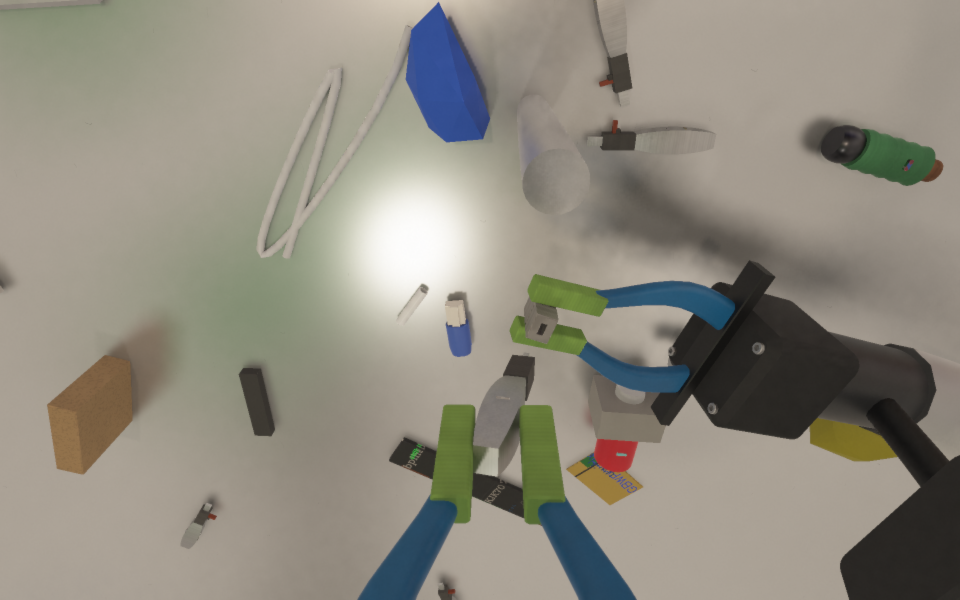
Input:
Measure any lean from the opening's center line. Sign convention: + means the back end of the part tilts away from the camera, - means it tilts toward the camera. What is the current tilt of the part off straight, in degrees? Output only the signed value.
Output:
-16
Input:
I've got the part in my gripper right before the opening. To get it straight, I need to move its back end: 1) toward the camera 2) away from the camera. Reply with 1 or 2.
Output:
2
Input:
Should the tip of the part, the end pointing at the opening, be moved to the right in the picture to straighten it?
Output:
No
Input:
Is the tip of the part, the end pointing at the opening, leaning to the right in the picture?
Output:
Yes
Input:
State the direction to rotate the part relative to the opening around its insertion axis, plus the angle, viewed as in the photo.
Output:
clockwise, 20°
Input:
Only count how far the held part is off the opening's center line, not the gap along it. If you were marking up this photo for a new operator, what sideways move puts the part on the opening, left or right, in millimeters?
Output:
Right, 7 mm
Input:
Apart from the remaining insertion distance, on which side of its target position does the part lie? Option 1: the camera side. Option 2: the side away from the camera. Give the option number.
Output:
2
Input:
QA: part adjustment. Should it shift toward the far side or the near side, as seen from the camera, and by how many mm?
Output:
Near side, 4 mm
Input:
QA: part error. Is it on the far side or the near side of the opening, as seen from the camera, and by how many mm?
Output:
Far side, 4 mm
